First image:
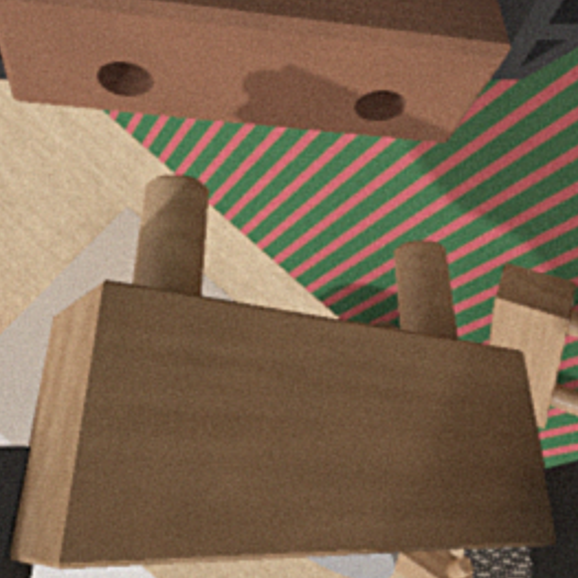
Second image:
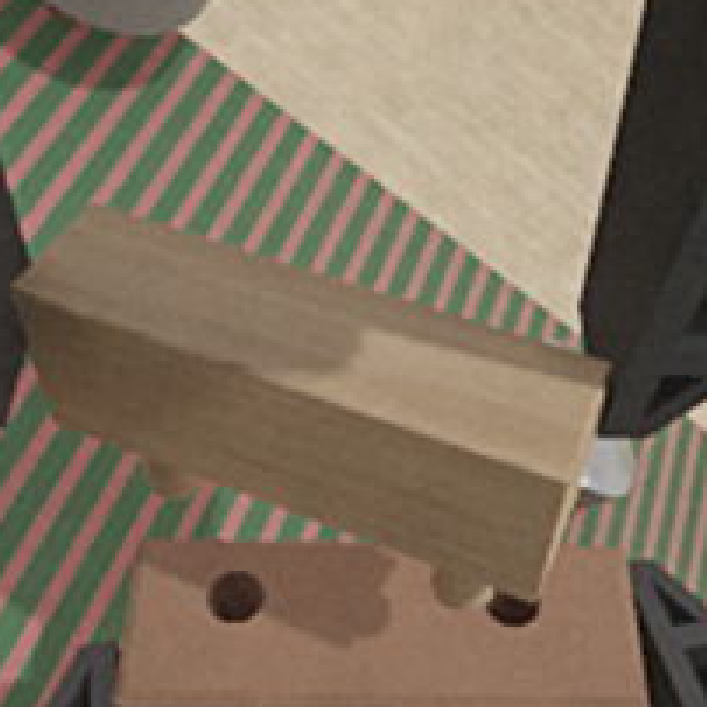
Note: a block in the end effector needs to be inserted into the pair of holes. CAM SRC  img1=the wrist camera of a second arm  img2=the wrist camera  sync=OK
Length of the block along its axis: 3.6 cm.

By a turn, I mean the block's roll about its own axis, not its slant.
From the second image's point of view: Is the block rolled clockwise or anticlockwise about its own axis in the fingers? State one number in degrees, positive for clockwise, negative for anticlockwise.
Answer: 23
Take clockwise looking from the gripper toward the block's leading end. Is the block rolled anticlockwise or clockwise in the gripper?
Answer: Clockwise
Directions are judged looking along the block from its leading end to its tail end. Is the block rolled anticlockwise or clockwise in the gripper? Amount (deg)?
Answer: Anticlockwise, 23 degrees
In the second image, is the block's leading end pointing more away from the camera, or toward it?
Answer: Away
